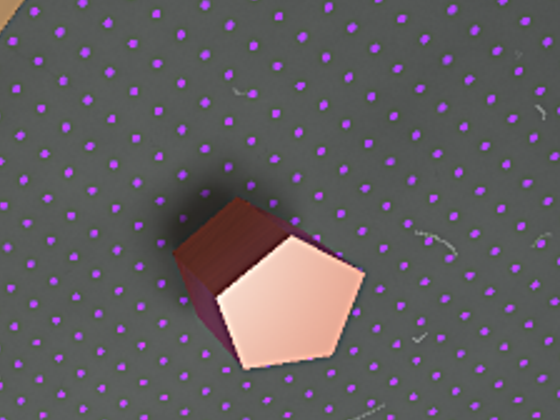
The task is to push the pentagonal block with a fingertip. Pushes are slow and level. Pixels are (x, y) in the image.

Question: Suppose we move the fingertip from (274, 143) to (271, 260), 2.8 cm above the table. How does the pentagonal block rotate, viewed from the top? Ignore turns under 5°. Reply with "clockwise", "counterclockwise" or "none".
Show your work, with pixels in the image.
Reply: In the image, it goes mostly down.
The center of mass is at (261, 282). Projected to the push's height, it's at (272, 292).
The push's line passes through the center of mass.
Pushing down, through the center of mass, slides it with almost no turn.
Answer: none
